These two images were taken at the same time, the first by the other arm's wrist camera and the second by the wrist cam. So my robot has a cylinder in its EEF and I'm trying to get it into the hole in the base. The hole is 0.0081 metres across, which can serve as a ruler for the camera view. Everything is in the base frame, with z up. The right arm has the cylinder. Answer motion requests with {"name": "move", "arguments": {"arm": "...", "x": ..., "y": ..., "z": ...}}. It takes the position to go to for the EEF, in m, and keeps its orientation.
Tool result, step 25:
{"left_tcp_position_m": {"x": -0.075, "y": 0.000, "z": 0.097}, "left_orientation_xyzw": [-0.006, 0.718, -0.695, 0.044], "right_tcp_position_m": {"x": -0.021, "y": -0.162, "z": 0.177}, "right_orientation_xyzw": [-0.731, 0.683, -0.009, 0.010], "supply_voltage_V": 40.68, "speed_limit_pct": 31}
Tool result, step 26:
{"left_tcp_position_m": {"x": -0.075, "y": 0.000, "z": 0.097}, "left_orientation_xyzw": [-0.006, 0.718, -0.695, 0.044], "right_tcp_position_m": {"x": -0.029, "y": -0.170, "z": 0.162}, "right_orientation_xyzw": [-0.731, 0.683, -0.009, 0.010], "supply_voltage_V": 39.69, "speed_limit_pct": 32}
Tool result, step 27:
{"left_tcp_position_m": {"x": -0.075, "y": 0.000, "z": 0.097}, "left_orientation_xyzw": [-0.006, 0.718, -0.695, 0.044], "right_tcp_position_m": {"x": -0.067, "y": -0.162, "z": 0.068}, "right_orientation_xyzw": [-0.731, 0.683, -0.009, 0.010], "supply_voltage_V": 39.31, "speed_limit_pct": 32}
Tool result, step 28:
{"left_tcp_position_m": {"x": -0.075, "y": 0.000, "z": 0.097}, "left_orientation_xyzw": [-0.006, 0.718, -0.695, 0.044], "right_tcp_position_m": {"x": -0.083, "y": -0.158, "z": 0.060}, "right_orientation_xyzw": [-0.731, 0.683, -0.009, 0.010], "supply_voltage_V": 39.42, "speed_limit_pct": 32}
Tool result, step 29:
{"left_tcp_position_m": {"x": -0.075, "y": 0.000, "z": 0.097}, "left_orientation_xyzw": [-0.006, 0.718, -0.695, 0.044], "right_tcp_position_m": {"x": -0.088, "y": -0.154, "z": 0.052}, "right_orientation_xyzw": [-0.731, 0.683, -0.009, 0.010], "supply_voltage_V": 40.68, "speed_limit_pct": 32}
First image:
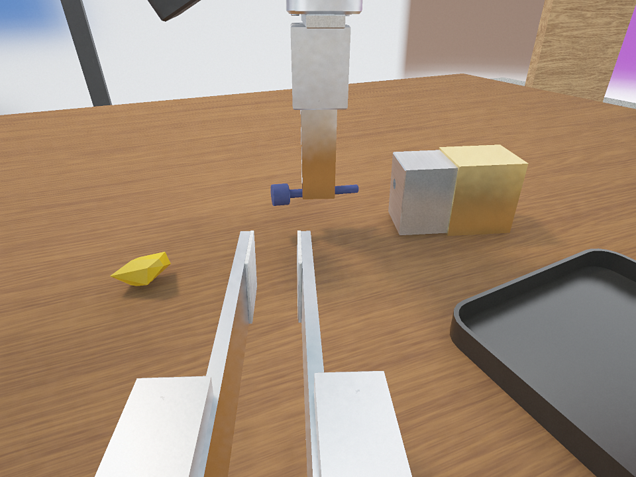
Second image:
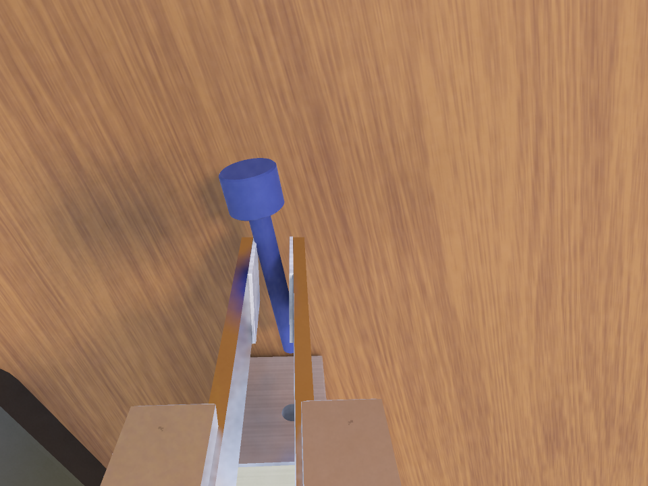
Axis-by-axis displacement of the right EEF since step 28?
{"x": -0.005, "y": 0.004, "z": -0.008}
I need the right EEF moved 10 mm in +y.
{"name": "move", "arguments": {"arm": "right", "x": -0.088, "y": -0.144, "z": 0.052}}
